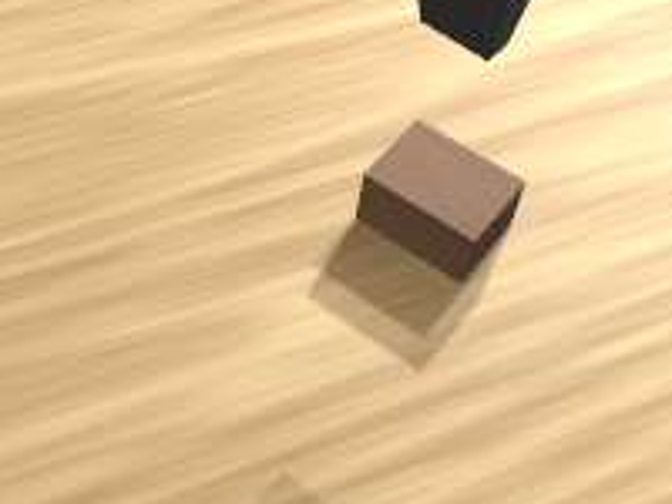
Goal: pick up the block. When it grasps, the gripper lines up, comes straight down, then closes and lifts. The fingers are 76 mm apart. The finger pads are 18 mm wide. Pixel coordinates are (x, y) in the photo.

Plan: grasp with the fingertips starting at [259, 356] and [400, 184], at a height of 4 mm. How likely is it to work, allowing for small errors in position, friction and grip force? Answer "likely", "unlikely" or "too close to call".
unlikely
